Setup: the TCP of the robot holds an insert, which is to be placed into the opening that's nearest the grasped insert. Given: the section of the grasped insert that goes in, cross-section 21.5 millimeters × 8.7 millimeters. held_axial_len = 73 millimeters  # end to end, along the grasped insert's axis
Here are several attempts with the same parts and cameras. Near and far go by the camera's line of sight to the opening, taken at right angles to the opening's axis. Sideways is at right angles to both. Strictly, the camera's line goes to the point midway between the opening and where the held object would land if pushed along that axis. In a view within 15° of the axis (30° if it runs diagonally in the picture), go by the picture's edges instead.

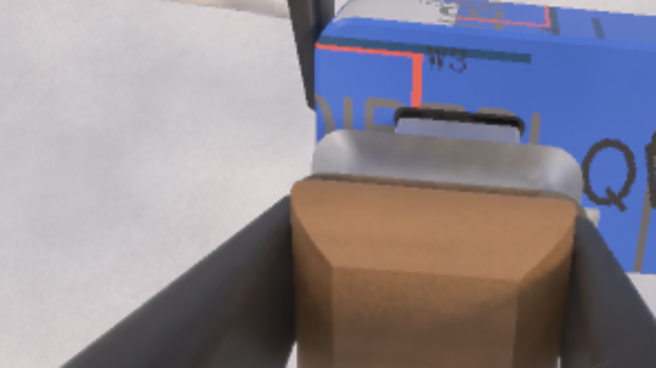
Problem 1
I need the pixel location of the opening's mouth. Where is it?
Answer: (458, 141)
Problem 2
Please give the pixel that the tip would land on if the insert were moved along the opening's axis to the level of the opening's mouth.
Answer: (458, 141)

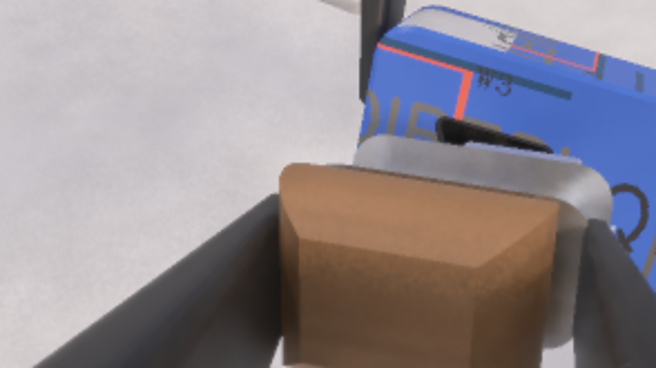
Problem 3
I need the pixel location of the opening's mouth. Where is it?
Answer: (490, 158)
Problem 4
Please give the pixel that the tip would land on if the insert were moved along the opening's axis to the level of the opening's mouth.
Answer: (529, 152)

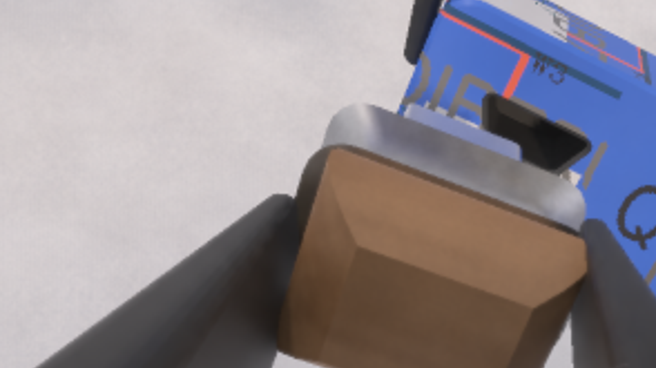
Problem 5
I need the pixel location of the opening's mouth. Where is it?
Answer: (529, 140)
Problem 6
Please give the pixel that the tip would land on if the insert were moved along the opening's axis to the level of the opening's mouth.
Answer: (469, 110)

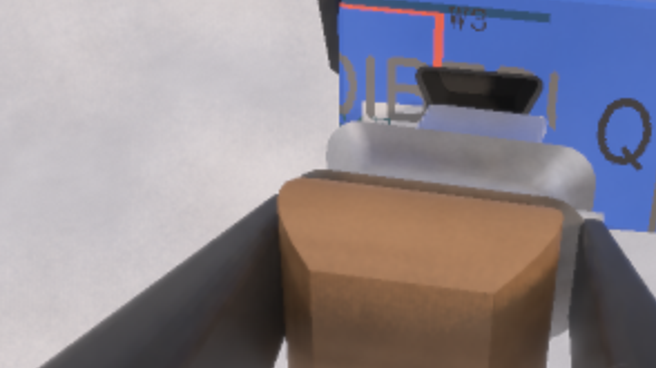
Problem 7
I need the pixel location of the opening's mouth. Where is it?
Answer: (478, 100)
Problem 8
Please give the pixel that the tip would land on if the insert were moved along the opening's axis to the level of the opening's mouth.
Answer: (489, 116)

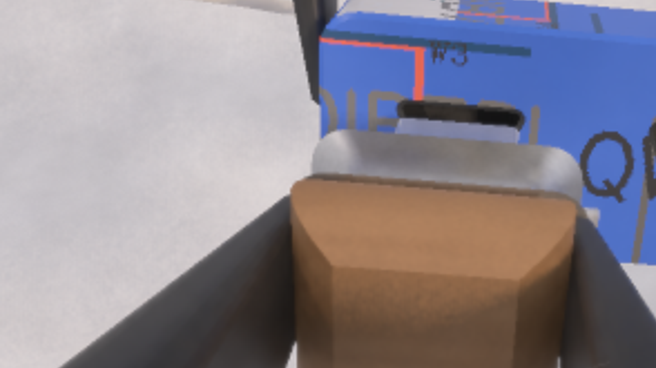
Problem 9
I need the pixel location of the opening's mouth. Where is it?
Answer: (459, 133)
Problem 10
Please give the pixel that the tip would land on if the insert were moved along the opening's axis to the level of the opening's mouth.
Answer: (459, 134)

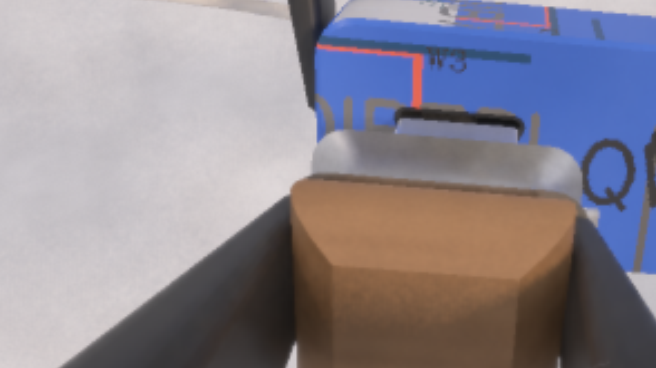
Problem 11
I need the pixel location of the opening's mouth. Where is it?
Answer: (458, 141)
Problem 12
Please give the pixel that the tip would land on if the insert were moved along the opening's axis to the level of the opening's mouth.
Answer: (458, 140)

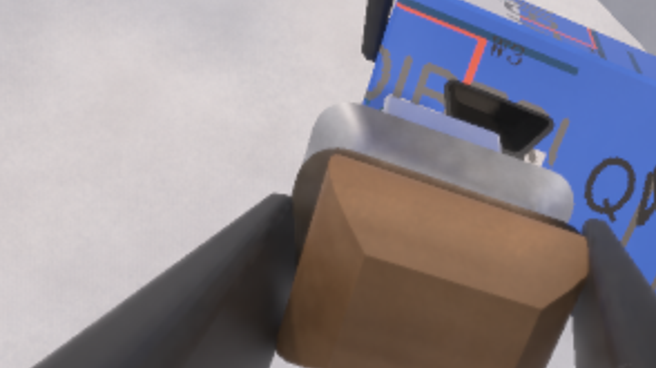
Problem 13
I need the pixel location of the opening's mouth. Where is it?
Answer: (493, 123)
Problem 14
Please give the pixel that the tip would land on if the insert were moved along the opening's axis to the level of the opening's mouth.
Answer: (442, 96)

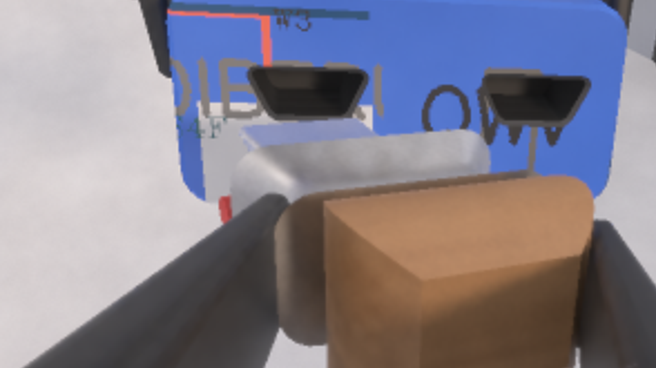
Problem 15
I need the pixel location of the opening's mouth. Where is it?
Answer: (309, 94)
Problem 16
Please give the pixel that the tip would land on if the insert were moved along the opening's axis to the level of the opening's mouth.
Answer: (296, 93)
